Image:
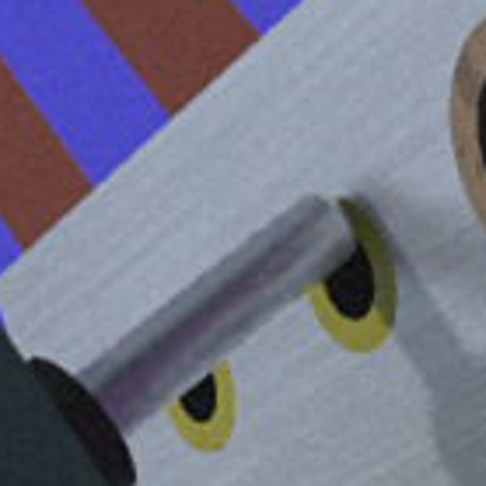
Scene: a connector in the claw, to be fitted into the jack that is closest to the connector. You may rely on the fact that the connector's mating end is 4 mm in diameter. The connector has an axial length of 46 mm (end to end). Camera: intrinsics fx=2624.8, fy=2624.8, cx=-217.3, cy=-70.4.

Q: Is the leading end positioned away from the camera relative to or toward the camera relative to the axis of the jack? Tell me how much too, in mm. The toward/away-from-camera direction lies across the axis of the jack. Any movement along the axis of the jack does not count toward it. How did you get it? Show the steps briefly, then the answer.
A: Leading end at [334, 218], jack at [347, 275]
Gap along the axis ≈ 0.7 mm
Pushed straight in, it lands at [346, 216]
Its miss has a component of 11.9 px toward the camera
Scale that way ≈ 11.01 px/mm
Offset = 11.9 / 11.01 = 1.1 mm
=> toward, 1.1 mm
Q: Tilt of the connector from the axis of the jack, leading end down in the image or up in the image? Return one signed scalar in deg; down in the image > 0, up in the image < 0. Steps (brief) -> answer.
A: Leading end at [334, 218]
10 mm back along its center line: [195, 330]
If it were straight, that would be at [169, 251]
The difference has a component of 83.3 px down in the image
At about 20.24 px/mm, that's 83.3 / 20.24 = 4.1 mm
Its tail end leans asin(4.1 / 10) = 24° that way, so its leading end points up in the image
=> -24
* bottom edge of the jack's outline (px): [358, 320]
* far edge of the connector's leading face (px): [321, 221]
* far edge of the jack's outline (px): [322, 279]
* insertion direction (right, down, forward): [0.91, -0.12, 0.40]
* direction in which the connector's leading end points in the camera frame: [0.77, -0.52, 0.36]
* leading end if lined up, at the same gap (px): [336, 277]
